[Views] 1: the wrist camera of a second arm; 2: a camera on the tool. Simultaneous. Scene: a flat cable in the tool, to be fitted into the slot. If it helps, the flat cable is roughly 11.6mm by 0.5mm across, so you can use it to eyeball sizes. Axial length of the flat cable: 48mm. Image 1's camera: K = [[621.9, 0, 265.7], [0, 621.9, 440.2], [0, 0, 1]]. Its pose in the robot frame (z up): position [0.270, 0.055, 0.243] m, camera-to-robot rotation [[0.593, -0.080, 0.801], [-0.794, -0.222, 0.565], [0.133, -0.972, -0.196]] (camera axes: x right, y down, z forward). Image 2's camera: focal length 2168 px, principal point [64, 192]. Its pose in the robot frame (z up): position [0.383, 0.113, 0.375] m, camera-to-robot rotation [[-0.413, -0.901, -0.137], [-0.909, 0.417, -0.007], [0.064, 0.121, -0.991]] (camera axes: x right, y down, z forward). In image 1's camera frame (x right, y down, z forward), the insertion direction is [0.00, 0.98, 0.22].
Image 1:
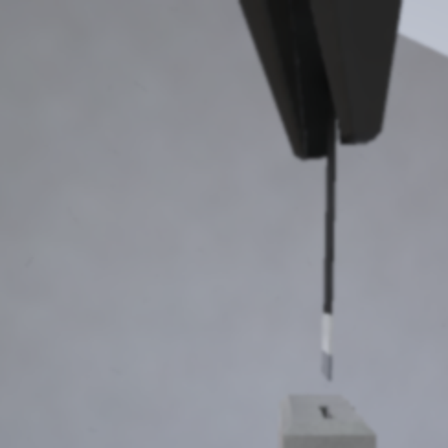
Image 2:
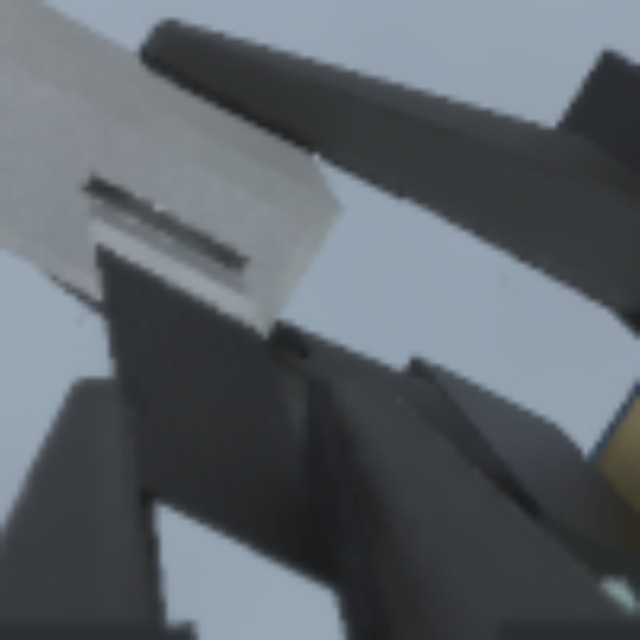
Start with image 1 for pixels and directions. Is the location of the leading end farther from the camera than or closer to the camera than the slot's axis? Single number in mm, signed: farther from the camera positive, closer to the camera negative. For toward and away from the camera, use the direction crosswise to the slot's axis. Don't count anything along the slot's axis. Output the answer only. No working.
0.3

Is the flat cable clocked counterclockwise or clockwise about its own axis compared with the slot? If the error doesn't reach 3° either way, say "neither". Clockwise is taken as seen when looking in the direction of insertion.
neither

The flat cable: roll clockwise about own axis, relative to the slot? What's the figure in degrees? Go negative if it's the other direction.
0

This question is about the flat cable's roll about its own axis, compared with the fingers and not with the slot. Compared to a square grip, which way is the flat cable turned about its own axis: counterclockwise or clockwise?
Clockwise
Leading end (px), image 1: [326, 376]
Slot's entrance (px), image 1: [326, 411]
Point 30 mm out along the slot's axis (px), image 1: [330, 218]
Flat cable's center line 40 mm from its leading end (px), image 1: [332, 107]
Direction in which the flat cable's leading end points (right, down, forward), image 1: [0.00, 0.97, 0.23]
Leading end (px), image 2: [166, 245]
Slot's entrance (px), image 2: [166, 225]
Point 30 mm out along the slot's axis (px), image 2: [199, 366]
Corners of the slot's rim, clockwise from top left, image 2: [92, 174], [249, 258], [239, 275], [82, 191]
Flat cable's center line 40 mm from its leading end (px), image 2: [225, 472]
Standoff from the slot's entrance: 5.7 mm
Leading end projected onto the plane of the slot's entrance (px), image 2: [161, 223]
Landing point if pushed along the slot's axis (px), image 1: [325, 410]

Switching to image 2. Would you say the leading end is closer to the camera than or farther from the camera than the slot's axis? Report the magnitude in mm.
Closer, 0.2 mm

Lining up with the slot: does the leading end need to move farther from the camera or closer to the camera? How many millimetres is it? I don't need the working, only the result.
Farther, 0.2 mm
